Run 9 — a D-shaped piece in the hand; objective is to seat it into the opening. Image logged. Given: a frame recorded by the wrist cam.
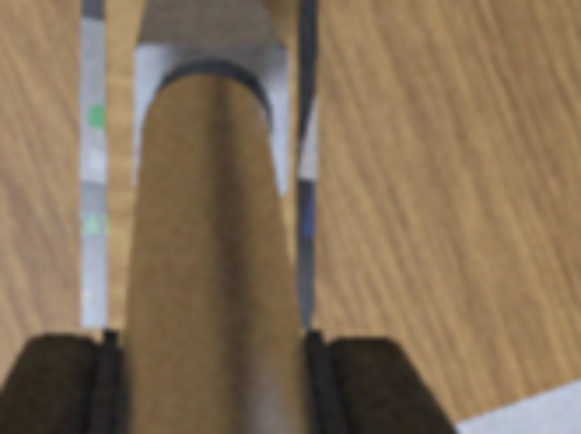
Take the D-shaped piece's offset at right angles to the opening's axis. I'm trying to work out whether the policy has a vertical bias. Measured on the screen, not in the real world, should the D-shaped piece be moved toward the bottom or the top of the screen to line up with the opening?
Bottom

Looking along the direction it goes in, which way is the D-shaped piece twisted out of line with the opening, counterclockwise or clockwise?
It's twisted 21.2° counterclockwise out of line.

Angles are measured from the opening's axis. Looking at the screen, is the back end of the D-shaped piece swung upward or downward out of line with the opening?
downward

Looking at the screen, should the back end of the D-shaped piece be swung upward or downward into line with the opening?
upward

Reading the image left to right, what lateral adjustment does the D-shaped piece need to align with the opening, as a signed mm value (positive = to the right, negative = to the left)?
+1.3 mm

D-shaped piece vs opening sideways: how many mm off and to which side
1.3 mm, left
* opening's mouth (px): (211, 121)
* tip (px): (204, 134)
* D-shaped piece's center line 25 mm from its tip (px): (208, 232)

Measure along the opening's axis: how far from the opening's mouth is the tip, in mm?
Can't tell exactly from nearly end-on: probably 4 to 22 mm. A look from the side would help.
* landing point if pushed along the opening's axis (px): (202, 113)
